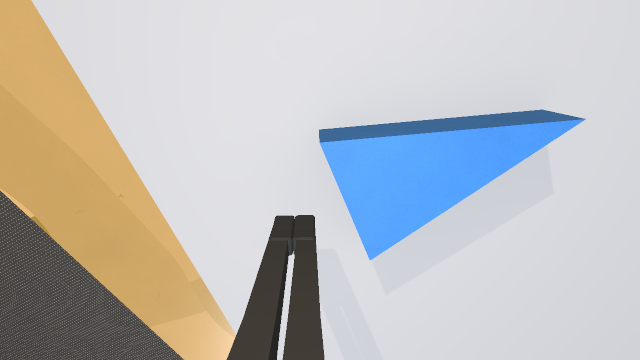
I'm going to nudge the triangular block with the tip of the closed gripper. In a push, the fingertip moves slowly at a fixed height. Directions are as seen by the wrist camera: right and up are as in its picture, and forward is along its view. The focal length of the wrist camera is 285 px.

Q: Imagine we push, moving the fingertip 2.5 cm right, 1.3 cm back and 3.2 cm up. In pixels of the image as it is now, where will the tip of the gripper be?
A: [360, 143]

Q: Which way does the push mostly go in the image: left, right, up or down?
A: up

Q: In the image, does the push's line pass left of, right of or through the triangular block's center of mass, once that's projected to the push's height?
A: Left of it

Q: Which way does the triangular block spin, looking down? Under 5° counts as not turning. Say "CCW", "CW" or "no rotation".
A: CW
